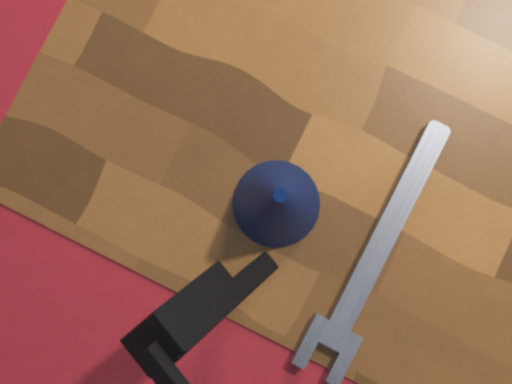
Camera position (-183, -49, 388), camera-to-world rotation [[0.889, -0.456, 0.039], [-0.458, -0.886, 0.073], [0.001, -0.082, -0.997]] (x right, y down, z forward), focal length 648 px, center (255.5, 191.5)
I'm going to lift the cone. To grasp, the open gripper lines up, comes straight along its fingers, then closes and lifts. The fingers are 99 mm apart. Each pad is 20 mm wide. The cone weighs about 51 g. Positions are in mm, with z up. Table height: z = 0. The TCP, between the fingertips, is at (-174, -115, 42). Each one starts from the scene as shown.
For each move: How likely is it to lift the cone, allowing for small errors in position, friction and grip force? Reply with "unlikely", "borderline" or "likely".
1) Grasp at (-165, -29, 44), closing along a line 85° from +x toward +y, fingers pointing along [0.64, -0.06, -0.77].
likely
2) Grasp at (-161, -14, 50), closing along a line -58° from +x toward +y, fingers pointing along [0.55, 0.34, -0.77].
borderline
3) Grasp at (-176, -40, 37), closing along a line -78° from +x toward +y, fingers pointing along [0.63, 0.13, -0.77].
unlikely
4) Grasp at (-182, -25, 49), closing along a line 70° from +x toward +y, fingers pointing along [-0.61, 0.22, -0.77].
likely
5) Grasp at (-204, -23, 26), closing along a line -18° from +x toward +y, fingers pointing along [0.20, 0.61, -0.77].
unlikely
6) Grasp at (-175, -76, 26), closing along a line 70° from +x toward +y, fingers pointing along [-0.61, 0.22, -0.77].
unlikely
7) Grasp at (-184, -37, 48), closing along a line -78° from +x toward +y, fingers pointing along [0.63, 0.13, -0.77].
unlikely
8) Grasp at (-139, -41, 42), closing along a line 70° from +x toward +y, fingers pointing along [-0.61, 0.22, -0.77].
unlikely
